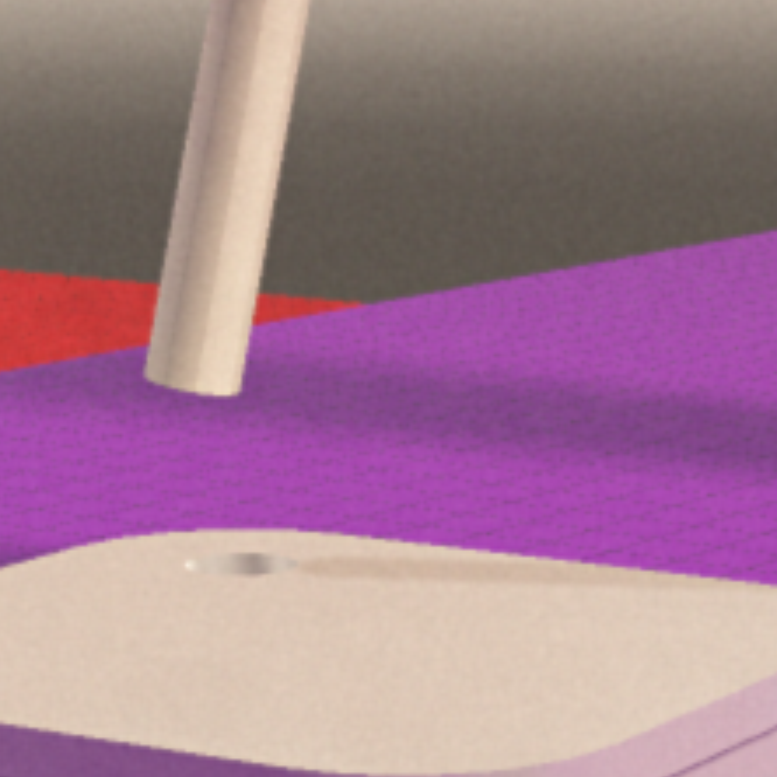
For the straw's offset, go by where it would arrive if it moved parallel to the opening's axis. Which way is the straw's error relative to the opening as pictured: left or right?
Left

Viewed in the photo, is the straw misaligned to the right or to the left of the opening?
Left

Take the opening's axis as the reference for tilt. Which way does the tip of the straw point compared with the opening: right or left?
Left

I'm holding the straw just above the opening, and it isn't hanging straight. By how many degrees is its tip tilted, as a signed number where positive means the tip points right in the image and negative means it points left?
-11°

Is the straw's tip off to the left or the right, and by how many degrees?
The left, 11°
